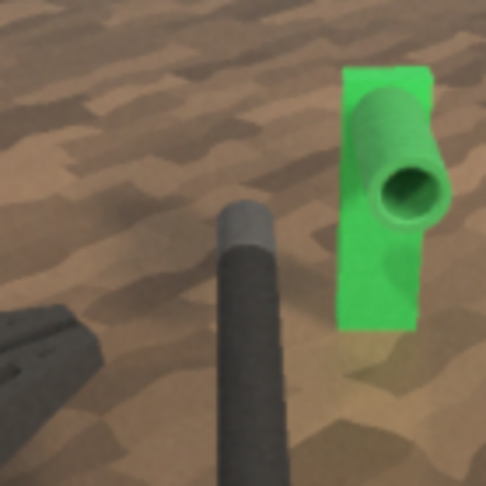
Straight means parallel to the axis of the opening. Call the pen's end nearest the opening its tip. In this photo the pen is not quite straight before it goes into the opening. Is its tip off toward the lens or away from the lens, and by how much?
Toward the lens, 12.0°
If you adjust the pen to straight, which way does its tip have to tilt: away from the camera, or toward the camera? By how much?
Away from the camera, 12.0 degrees
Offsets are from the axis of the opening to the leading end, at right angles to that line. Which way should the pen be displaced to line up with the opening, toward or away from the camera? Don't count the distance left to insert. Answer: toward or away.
away
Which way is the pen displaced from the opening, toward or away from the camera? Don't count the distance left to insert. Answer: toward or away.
toward
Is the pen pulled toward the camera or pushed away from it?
pulled
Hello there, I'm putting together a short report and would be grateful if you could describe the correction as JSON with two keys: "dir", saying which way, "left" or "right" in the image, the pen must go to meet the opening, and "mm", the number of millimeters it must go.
{"dir": "right", "mm": 30}
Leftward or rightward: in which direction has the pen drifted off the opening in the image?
Leftward
